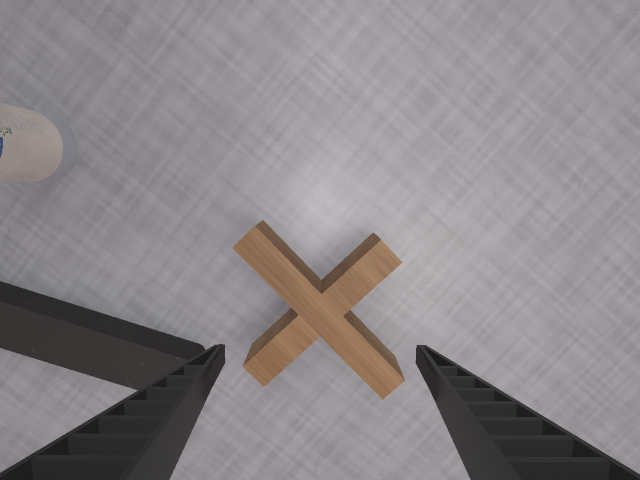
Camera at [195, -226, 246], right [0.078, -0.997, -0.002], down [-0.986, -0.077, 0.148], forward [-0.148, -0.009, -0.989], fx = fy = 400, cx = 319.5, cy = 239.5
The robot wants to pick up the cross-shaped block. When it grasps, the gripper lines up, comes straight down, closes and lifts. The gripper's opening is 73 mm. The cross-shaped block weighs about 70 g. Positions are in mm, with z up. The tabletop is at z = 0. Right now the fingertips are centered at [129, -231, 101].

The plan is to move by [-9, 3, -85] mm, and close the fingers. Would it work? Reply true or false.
true

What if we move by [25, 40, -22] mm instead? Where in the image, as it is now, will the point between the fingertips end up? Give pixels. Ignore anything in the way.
[231, 269]

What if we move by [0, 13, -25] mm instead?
[290, 326]

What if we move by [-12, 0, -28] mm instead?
[318, 353]

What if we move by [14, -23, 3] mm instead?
[385, 326]
